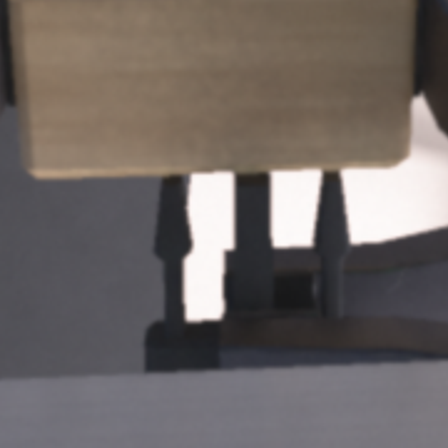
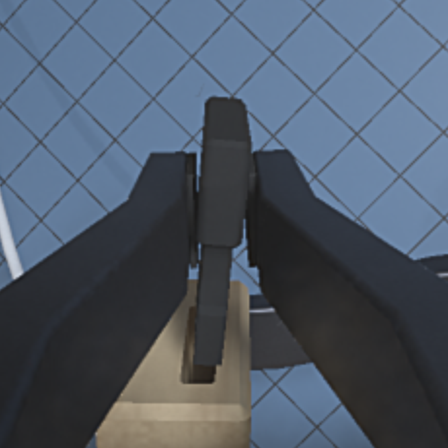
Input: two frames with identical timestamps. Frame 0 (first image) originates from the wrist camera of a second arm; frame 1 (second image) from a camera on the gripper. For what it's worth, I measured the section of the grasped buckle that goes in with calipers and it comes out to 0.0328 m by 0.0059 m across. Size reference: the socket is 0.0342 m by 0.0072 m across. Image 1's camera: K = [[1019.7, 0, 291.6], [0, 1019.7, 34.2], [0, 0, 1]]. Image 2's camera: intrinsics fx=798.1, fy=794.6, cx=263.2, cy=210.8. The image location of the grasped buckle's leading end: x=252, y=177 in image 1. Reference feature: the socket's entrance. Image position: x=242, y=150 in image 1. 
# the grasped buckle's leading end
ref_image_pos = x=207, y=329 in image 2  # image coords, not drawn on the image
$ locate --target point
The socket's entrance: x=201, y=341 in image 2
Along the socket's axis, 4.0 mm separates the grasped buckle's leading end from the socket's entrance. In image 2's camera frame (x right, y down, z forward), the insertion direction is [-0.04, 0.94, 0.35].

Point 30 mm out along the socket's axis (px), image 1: x=243, y=312
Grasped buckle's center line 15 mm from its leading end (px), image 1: x=253, y=262
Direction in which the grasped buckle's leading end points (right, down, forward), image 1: [0.00, -0.98, -0.22]
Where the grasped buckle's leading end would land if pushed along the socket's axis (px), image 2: x=207, y=345
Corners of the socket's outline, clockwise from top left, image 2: x=189, y=305, x=219, y=306, x=215, y=384, x=179, y=383
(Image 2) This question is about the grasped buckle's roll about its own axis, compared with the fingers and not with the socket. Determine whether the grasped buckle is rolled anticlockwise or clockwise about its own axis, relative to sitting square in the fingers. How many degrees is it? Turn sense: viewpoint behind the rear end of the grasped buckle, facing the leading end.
0°
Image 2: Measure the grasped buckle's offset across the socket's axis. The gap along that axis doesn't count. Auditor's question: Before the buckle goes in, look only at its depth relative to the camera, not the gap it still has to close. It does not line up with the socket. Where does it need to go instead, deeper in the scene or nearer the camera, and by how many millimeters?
Deeper in the scene, 1.6 mm
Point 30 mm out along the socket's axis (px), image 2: x=202, y=216
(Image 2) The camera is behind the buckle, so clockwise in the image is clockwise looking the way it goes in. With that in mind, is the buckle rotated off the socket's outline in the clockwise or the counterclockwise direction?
It's rotated off in the counterclockwise direction.
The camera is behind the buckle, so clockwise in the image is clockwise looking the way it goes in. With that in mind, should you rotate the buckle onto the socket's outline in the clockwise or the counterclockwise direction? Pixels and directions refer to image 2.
Rotate it in the clockwise direction.
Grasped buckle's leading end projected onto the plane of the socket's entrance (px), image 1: x=252, y=154
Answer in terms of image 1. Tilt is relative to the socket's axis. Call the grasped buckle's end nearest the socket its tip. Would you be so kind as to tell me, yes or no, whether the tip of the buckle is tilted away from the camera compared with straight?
Yes
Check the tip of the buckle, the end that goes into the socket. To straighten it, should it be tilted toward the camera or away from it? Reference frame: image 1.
Toward the camera
